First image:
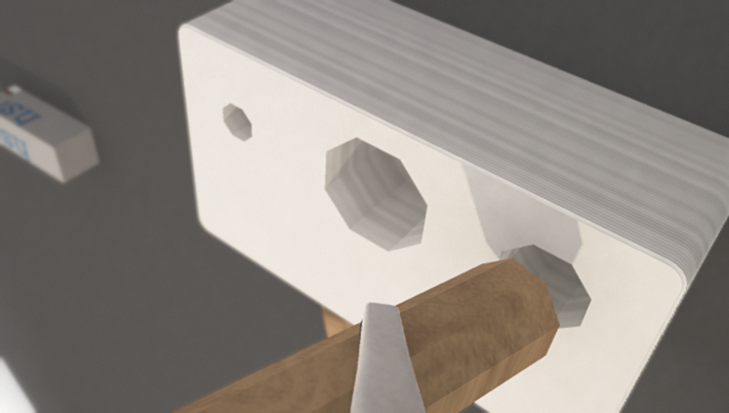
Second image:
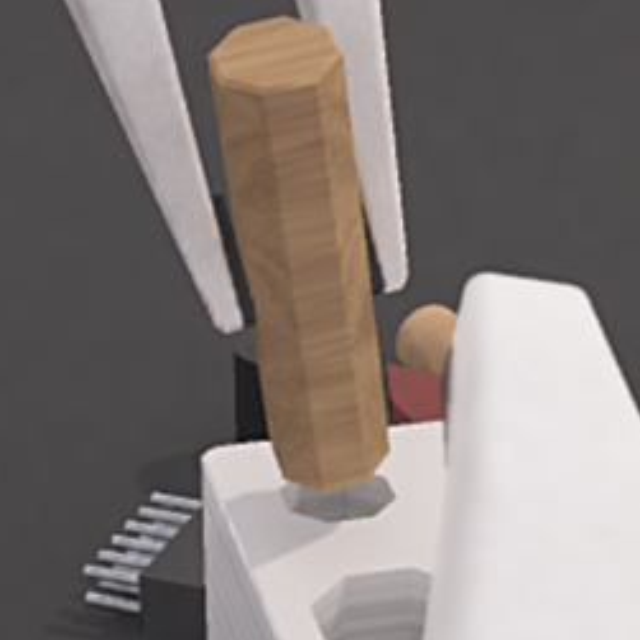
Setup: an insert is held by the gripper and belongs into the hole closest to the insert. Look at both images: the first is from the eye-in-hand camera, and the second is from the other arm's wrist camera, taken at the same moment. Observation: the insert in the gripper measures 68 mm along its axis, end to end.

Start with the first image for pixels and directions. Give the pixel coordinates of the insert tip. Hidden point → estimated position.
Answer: (516, 307)
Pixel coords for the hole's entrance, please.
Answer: (540, 288)
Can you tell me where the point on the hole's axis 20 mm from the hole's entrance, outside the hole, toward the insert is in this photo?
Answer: (478, 368)
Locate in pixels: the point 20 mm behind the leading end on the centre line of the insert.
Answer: (426, 357)
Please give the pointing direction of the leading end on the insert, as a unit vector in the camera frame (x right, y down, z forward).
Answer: [0.75, -0.27, 0.61]
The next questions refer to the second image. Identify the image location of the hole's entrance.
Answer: (337, 493)
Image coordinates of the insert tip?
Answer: (331, 454)
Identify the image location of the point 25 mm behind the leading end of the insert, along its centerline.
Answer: (312, 319)
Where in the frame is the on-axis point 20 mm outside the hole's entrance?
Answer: (337, 368)
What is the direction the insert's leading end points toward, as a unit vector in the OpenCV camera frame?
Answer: [0.10, 0.74, 0.67]
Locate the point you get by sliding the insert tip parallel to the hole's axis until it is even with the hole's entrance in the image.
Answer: (331, 497)
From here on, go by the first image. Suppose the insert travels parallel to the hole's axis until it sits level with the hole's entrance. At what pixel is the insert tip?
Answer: (536, 280)
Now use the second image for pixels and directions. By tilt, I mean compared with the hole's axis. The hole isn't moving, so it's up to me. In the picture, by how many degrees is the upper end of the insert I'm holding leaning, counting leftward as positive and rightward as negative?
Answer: 6°
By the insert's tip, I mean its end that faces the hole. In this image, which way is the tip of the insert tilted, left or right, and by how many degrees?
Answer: Right, 6 degrees
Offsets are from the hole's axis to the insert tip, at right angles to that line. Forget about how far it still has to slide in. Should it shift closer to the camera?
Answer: No
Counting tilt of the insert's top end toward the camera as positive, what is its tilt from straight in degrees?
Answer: 15°
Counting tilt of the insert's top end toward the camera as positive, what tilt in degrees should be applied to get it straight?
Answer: -15°
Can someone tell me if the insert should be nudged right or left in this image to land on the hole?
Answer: It should be nudged right.
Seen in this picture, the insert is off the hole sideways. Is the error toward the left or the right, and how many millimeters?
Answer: Toward the left, 0.9 mm
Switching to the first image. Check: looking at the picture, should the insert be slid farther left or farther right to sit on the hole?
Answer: Farther right
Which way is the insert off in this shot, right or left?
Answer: It's off to the left.
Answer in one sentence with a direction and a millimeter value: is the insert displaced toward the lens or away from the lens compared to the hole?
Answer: It is displaced 0.9 mm toward the lens.
